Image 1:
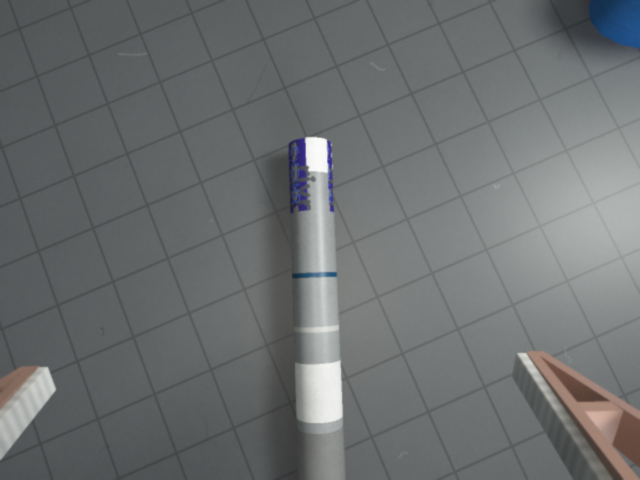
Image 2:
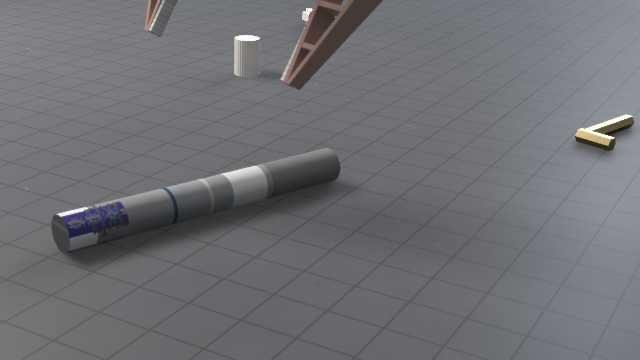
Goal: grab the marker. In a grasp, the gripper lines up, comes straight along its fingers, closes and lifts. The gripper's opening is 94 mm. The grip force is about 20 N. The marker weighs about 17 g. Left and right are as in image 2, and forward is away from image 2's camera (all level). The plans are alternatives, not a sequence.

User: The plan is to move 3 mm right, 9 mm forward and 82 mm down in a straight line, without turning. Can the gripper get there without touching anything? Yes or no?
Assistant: No

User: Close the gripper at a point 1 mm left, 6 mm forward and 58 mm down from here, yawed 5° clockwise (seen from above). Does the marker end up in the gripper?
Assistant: No.

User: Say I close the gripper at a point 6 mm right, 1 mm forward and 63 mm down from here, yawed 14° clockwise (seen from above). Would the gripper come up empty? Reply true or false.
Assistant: false

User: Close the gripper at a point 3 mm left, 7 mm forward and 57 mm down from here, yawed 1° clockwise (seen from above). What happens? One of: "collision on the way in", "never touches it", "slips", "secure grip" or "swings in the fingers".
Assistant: slips

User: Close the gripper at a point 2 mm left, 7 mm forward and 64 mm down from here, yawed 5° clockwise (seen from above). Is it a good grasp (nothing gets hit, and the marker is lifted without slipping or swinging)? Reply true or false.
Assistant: true

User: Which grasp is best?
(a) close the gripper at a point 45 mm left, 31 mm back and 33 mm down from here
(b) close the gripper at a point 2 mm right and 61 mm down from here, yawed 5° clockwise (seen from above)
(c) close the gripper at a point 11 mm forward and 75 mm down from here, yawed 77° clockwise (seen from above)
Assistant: (b)

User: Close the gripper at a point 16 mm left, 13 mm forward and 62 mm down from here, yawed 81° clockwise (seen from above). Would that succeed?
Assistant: No

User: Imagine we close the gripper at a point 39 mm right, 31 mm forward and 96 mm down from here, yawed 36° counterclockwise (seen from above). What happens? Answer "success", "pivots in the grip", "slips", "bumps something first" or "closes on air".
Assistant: bumps something first

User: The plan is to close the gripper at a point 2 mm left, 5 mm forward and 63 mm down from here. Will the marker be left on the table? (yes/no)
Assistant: no

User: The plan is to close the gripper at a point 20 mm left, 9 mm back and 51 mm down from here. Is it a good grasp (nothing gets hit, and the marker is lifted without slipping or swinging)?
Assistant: No.

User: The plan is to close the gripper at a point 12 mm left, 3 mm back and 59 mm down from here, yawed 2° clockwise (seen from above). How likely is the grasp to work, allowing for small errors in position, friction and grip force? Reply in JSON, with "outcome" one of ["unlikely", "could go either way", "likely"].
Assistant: {"outcome": "could go either way"}
